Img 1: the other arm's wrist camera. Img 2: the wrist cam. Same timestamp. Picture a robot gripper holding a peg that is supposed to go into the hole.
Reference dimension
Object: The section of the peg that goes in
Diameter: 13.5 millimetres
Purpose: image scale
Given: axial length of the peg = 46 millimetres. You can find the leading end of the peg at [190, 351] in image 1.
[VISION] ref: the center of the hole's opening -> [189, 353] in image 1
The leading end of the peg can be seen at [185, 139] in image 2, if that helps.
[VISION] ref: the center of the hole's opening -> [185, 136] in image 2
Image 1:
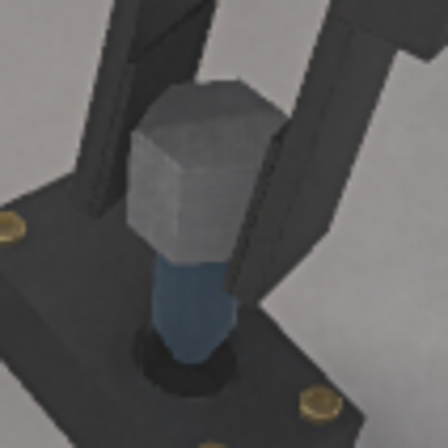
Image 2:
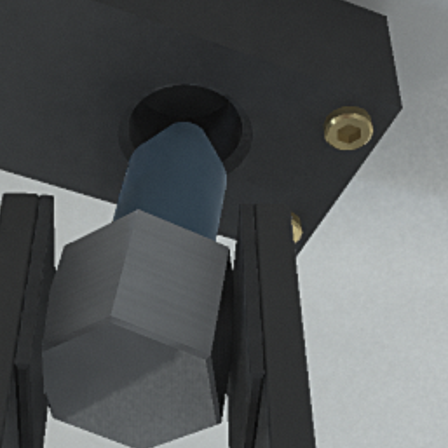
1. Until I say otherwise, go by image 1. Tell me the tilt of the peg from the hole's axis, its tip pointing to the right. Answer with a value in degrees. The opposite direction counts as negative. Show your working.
Tip at [190, 351]
30 mm back along its center line: [204, 208]
If it were straight, that would be at [223, 225]
The difference has a component of 22.7 px to the left
At about 6.7 px/mm, that's 22.7 / 6.7 = 3.4 mm
Its back end leans asin(3.4 / 30) = 7° that way, so its tip points to the right
Answer: 7
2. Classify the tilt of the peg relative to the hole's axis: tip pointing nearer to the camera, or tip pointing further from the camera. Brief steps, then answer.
Tip at [190, 351]
30 mm back along its center line: [204, 208]
If it were straight, that would be at [223, 225]
The difference has a component of 13.4 px further from the camera
At about 4.91 px/mm, that's 13.4 / 4.91 = 2.7 mm
Its back end leans asin(2.7 / 30) = 5° that way, so its tip points nearer to the camera
Answer: nearer
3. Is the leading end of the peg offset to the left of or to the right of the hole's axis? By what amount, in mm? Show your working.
Tip at [190, 351], hole at [189, 353]
Gap along the axis ≈ 0.6 mm
Pushed straight in, it lands at [189, 353]
Its miss has a component of 0.5 px to the right
Scale that way ≈ 6.16 px/mm
Offset = 0.5 / 6.16 = 0.1 mm
Answer: right, 0.1 mm
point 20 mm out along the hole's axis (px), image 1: [210, 272]
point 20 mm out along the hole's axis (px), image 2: [183, 239]
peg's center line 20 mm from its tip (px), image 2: [163, 235]
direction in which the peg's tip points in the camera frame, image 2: [0.15, -0.70, 0.70]
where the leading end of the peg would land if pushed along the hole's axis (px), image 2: [185, 136]
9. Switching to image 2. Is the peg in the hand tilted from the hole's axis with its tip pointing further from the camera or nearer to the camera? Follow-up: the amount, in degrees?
further, 3°
